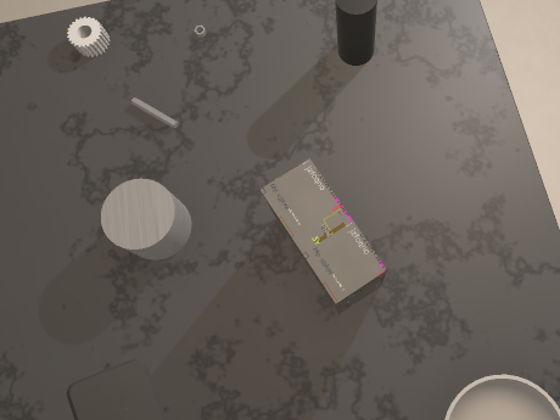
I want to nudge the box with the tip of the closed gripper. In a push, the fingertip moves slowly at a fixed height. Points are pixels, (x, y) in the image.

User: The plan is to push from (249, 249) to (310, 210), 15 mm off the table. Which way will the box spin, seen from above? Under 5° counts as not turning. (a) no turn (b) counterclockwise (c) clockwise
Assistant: c
